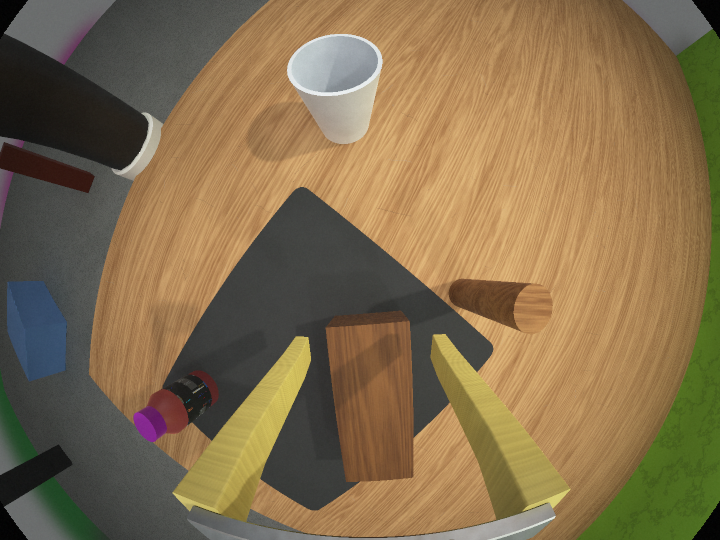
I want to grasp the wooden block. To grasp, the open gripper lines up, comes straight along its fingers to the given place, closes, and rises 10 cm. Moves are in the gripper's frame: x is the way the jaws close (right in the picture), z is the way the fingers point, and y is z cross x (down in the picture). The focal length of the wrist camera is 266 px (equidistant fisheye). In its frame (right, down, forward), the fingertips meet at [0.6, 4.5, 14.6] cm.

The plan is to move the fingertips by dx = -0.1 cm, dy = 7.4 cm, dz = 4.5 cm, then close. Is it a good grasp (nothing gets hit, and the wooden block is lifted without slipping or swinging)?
Yes.

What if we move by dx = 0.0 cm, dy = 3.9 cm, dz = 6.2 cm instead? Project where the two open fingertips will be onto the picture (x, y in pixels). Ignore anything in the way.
[329, 350] and [412, 349]

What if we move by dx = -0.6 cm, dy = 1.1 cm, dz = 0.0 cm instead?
[302, 364] and [419, 363]

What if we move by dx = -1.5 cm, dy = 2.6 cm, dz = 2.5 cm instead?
[300, 360] and [399, 360]

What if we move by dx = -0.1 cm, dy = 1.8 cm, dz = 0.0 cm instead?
[311, 373] and [427, 371]

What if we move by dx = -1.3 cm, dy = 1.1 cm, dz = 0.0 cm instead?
[291, 364] and [408, 364]

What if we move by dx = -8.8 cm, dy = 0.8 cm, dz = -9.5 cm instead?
[99, 441] and [215, 495]

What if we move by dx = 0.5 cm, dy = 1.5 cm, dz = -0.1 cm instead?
[320, 371] and [437, 368]

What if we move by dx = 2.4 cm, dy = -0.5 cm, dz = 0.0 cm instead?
[350, 341] and [471, 336]
